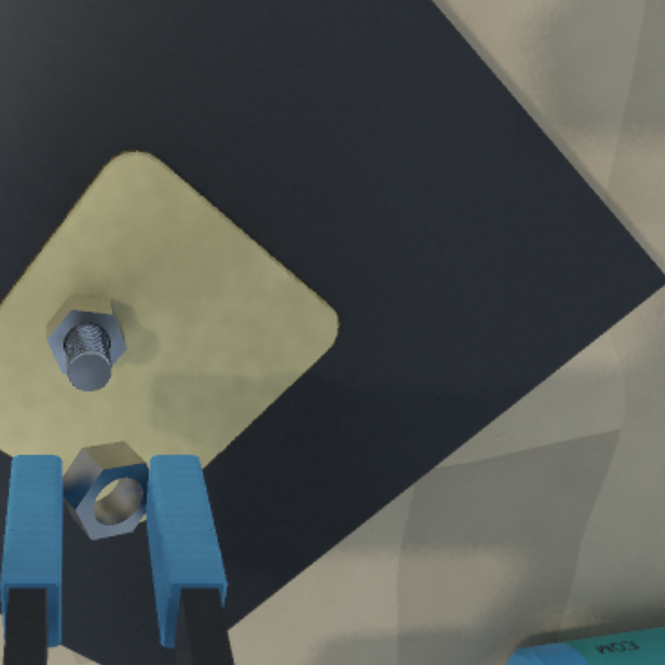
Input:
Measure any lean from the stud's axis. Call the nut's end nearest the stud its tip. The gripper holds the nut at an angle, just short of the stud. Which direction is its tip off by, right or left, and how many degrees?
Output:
Left, 25 degrees
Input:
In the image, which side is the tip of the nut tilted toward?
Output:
Left
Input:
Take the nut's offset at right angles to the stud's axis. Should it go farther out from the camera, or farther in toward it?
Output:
Farther in toward the camera, 8.9 mm.
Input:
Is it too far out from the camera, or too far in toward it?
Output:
Too far out from the camera, 8.9 mm.
